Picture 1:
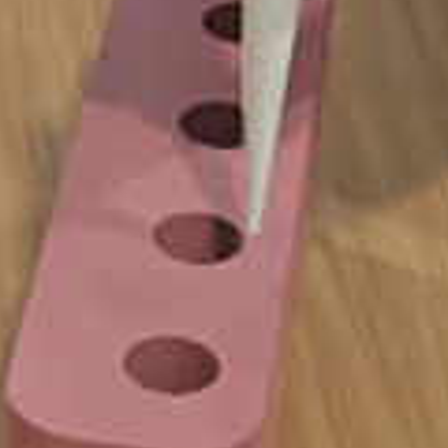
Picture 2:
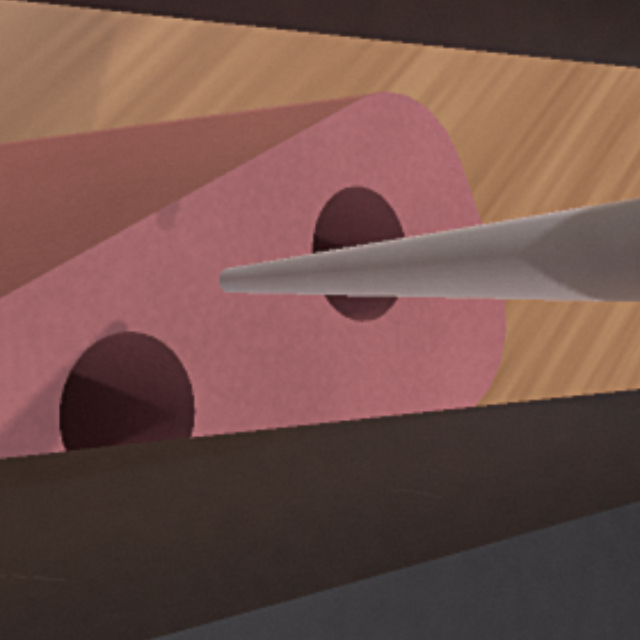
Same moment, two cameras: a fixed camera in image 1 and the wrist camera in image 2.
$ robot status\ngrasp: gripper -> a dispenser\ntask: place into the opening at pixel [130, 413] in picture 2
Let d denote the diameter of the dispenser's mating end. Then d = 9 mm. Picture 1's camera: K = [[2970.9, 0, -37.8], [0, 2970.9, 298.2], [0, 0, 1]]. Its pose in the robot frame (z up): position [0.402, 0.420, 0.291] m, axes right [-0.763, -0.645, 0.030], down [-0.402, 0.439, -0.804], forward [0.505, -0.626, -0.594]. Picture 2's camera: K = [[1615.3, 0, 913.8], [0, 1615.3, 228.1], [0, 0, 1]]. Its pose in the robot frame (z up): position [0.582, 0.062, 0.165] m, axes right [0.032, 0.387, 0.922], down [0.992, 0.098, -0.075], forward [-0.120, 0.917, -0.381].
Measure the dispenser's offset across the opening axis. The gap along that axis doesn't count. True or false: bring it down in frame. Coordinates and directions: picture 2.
True
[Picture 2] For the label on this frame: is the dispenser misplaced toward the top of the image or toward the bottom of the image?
Top
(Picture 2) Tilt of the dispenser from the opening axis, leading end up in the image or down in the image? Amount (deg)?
0°
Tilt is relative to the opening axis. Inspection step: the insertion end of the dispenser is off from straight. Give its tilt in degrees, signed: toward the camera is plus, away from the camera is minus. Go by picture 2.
2°
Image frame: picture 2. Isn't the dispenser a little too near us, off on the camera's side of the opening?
No
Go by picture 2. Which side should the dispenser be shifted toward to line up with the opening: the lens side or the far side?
the lens side
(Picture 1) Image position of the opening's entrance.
[197, 238]
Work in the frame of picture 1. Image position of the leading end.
[251, 229]
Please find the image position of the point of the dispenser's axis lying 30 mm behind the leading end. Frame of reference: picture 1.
[268, 32]
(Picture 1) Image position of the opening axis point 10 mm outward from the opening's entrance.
[203, 175]
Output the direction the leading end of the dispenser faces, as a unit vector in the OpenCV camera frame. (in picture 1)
[-0.01, 0.79, 0.61]
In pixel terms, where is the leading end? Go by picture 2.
[228, 280]
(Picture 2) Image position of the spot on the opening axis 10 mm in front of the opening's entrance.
[232, 408]
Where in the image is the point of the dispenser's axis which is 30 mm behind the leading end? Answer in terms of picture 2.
[574, 255]
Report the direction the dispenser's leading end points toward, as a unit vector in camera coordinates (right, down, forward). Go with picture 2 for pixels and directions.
[-0.93, 0.07, 0.35]
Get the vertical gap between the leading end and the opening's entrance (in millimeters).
7.1 mm
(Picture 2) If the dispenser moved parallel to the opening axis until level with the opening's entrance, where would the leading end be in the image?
[157, 286]
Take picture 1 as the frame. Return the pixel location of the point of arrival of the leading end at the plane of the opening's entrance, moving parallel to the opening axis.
[246, 274]
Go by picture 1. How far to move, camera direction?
7.0 mm away from the camera.
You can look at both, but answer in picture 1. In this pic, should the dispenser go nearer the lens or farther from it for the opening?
Farther
